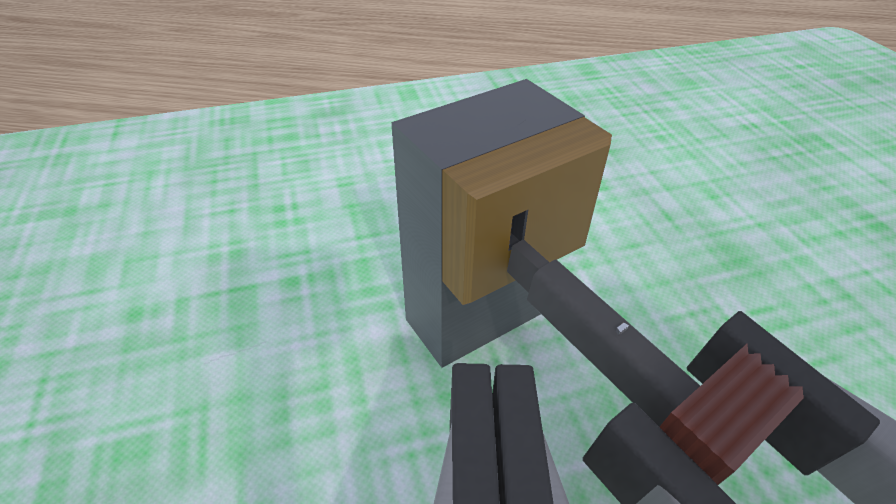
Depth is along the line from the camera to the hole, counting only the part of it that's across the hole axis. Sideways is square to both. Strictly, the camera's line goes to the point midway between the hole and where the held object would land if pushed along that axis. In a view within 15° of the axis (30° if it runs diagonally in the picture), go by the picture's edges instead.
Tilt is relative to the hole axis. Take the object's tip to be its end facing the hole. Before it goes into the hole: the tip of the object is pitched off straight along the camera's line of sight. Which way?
Toward the lens
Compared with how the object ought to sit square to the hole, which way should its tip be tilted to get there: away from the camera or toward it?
Away from the camera
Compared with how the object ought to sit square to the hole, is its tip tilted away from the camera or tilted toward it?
Toward it
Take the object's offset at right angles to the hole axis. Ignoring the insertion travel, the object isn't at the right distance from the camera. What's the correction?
Bring it closer to the camera.
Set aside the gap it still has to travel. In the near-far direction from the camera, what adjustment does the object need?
Move it nearer the camera.
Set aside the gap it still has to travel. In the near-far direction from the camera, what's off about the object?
It's too far from the camera.
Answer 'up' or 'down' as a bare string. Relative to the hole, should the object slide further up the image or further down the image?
up
